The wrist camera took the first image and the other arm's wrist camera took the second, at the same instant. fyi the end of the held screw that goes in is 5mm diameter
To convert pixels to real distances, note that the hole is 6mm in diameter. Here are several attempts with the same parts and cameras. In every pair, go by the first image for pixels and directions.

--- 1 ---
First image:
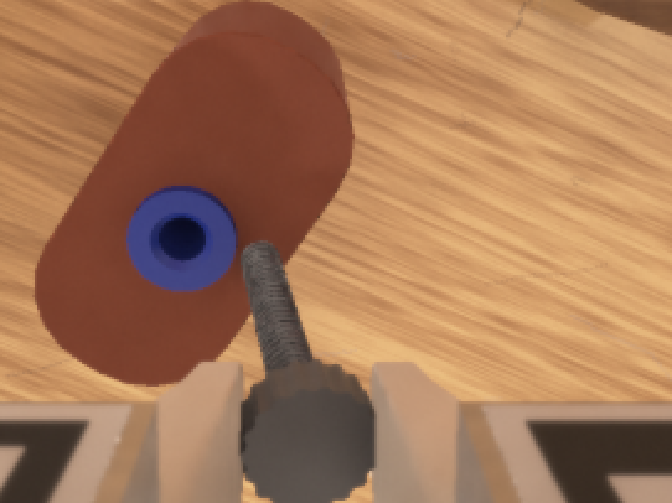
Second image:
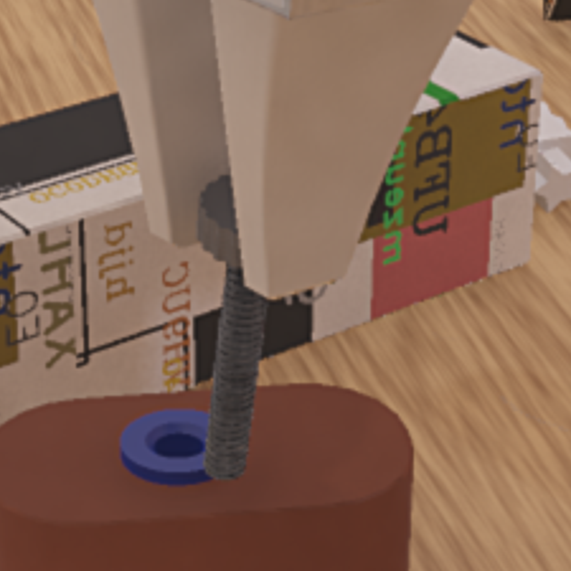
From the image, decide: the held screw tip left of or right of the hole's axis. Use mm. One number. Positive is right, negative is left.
10.0
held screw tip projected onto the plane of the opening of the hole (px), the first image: [260, 252]

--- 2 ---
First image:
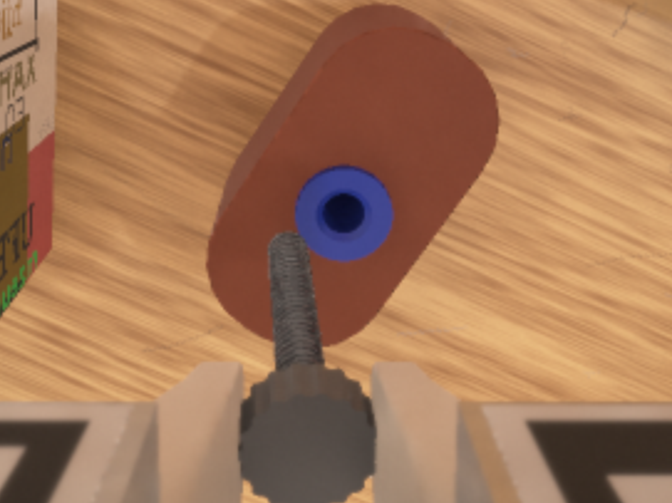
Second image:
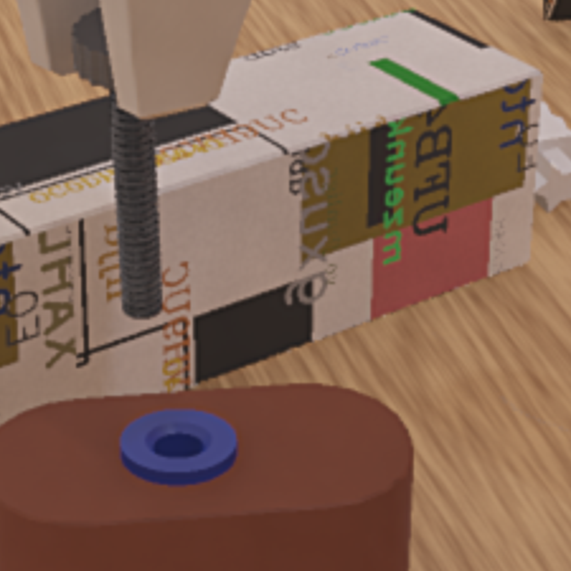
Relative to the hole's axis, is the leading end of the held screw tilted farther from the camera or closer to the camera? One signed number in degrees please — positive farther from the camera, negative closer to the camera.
-5
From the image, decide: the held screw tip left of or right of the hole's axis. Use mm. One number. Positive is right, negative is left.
-7.5
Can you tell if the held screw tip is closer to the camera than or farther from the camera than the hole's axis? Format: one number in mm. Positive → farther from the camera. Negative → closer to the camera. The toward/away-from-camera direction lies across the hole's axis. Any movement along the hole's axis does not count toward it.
-1.3
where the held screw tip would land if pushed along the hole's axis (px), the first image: [290, 208]
